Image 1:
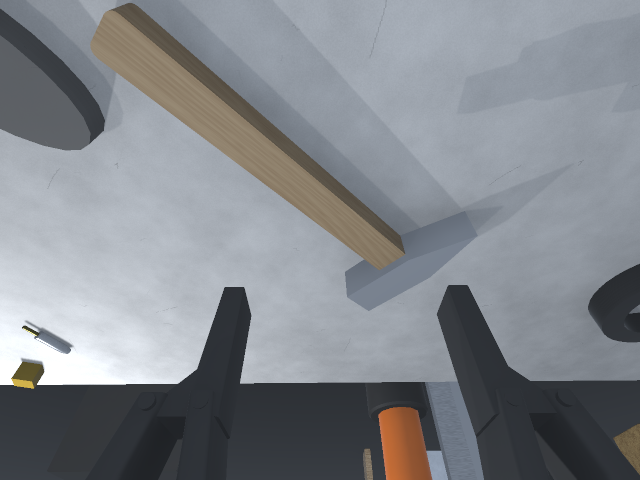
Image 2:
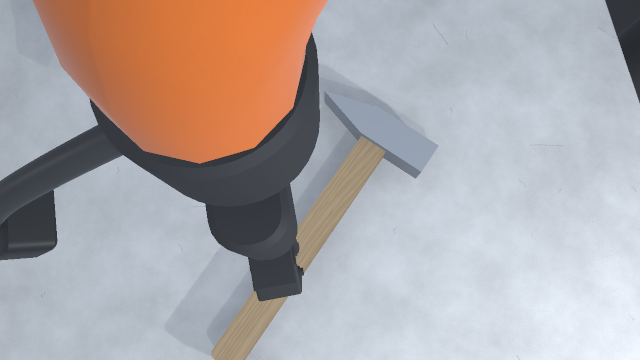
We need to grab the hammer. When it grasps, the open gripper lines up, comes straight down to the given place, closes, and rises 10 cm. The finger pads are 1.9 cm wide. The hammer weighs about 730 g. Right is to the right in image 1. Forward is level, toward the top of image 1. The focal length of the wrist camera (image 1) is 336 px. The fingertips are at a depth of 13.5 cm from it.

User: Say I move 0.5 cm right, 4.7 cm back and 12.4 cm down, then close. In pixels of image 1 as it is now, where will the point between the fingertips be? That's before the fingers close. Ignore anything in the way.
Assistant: (338, 207)

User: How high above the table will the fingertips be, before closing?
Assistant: 0.7 cm

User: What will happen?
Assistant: It swings in the fingers, since they grip too far from its center of mass.

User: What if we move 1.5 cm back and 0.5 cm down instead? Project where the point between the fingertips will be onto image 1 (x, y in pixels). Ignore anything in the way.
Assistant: (342, 312)

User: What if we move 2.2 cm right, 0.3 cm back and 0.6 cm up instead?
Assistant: (399, 318)

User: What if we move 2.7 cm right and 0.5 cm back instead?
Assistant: (410, 308)

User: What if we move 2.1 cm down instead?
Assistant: (342, 263)

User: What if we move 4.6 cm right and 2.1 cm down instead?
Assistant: (444, 263)

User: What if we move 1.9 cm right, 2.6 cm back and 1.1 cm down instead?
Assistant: (379, 315)

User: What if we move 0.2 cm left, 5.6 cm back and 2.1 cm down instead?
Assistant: (333, 331)

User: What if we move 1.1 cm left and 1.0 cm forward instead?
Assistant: (316, 285)
